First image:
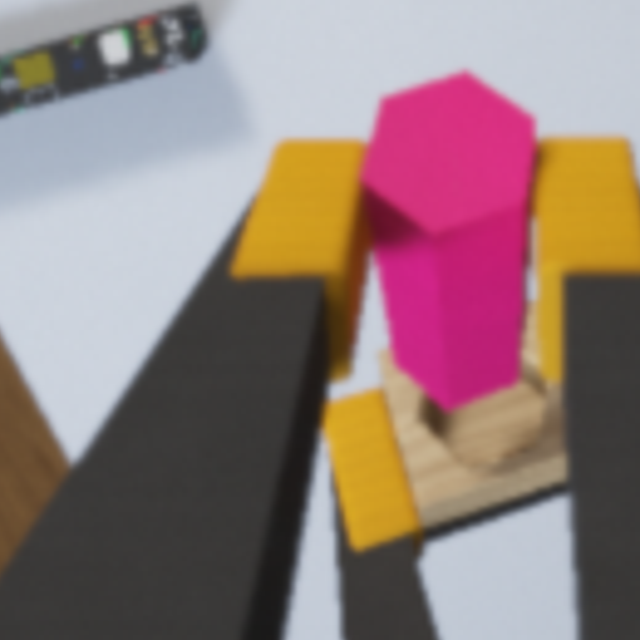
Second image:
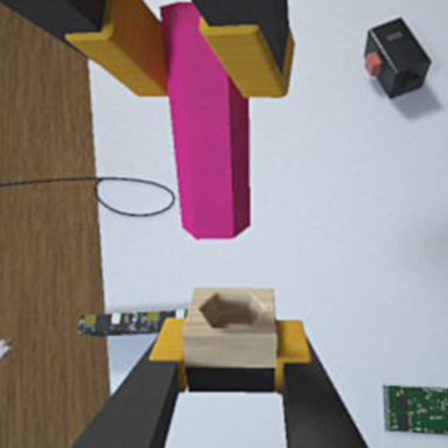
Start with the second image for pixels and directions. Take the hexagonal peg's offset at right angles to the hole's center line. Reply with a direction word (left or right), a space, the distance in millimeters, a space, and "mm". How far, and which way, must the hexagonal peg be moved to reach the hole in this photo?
right 3.6 mm
